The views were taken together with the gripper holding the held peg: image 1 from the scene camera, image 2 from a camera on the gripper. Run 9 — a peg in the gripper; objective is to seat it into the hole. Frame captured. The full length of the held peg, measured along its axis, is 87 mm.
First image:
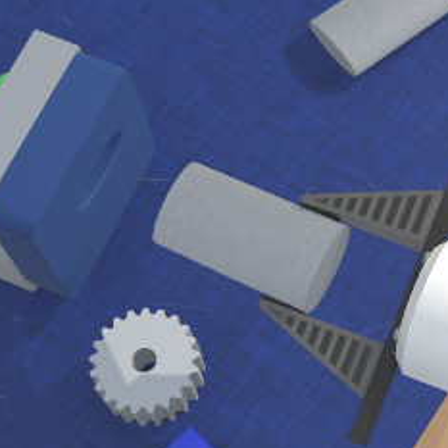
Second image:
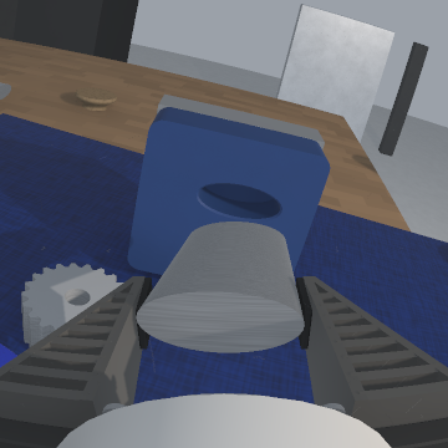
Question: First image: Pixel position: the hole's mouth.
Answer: (101, 169)
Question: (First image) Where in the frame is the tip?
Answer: (175, 202)
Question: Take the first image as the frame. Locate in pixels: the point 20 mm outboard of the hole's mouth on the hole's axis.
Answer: (139, 184)
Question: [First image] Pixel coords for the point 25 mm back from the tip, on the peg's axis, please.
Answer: (217, 220)
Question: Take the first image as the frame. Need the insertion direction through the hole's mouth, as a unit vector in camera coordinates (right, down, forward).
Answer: [-0.92, -0.36, 0.16]
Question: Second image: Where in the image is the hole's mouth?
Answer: (239, 202)
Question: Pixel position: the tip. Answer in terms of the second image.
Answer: (237, 240)
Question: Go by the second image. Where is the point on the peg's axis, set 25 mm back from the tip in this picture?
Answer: (233, 256)
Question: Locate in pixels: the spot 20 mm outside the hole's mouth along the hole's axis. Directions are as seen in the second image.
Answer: (240, 221)
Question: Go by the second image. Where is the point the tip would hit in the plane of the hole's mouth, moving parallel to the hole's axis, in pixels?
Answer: (236, 198)
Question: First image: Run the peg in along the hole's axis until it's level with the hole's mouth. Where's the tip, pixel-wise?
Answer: (98, 171)
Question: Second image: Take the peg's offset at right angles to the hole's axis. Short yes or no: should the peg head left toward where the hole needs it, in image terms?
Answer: No
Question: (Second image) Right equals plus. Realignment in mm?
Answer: 2 mm
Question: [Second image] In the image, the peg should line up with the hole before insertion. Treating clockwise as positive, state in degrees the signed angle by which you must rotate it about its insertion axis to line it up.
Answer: +13.1°
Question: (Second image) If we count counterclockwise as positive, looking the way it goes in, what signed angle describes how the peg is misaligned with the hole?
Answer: 13.1°
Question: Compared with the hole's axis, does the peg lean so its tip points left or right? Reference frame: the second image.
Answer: Right
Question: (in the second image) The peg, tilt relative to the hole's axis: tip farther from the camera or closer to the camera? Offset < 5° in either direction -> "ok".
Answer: Farther
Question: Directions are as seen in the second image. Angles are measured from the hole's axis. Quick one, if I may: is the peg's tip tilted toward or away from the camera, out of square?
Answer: Away
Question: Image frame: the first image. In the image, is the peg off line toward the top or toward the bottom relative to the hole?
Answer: Toward the bottom
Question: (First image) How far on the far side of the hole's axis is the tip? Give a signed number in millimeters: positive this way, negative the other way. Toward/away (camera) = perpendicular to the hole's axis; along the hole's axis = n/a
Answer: -2
